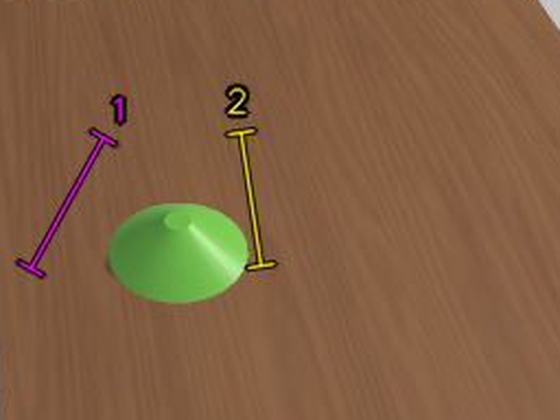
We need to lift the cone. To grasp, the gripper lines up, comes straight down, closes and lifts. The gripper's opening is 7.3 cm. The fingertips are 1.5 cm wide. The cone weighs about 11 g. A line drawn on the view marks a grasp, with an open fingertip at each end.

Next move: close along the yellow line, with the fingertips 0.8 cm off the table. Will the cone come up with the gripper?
No
